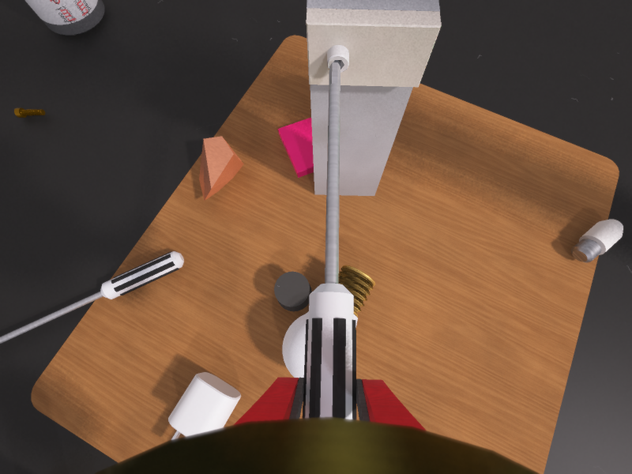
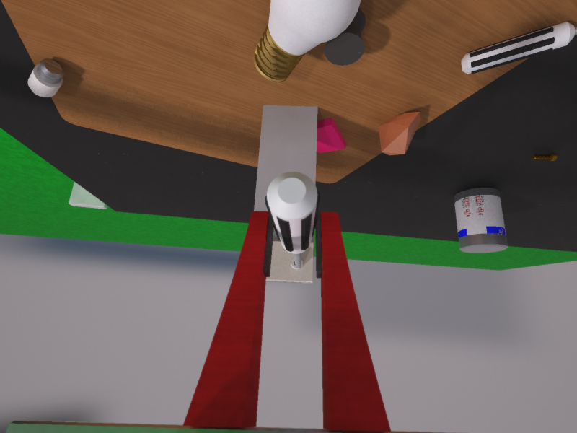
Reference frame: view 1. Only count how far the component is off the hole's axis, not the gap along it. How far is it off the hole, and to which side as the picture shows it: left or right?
1.2 mm to the left
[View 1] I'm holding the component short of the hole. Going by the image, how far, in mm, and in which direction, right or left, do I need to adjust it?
1.2 mm, right
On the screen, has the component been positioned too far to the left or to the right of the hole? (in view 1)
It has been positioned too far to the left.
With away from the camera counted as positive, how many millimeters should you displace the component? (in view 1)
2.4 mm
